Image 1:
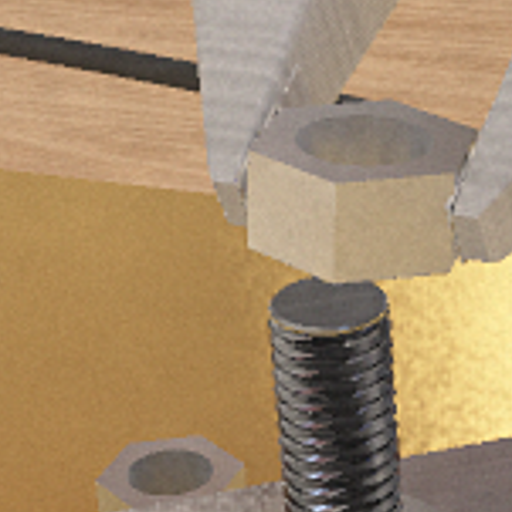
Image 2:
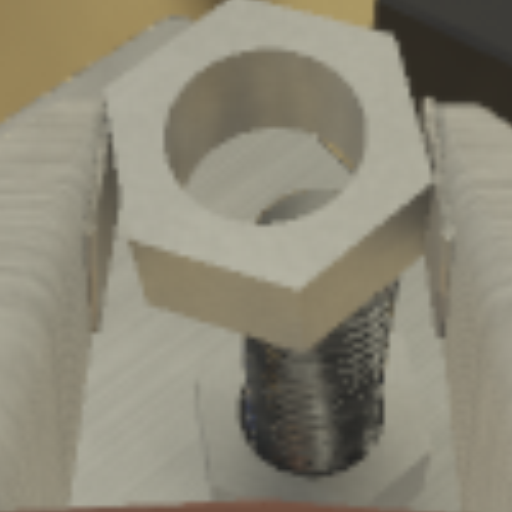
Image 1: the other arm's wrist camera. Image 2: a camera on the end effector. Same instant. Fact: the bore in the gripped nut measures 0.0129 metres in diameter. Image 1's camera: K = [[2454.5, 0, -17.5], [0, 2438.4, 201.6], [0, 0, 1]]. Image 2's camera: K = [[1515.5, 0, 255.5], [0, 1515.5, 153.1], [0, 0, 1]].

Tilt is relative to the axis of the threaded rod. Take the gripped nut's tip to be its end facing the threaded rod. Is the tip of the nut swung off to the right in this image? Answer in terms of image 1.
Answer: No.
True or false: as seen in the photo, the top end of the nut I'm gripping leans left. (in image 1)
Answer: False
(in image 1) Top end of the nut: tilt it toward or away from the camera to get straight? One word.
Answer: toward
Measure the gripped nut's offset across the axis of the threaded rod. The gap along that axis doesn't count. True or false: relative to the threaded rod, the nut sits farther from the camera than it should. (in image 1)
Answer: False
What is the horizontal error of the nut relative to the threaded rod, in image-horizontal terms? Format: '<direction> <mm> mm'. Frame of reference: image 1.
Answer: right 3.6 mm
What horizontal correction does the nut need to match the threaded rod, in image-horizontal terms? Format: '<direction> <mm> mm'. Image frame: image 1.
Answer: left 3.6 mm
